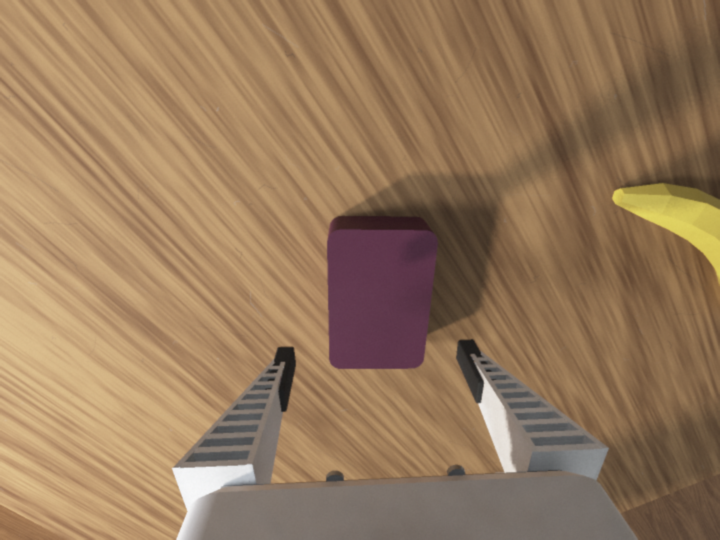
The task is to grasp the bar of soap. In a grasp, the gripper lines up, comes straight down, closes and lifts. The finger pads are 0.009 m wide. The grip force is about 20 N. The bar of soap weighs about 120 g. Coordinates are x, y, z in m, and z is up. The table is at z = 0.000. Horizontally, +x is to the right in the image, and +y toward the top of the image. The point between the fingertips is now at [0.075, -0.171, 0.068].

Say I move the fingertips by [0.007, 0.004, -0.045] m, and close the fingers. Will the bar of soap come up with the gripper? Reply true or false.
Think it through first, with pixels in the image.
Open fingertips: [317, 302] and [447, 297]
Their height above the table: 0.023 m
Way in: clear.
The fingers overlap it by 0.004 m from their tips.
Width at the pads: 0.060 m
Once gripped, the pads press on it head-on.
Weight: about 120 g
Center of mass: [377, 294], 0.002 m horizontally from the middle of where it's gripped
The pads can hold that.
Answer: true

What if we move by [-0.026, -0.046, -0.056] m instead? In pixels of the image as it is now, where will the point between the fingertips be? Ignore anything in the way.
[330, 357]

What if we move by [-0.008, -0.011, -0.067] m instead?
[356, 303]
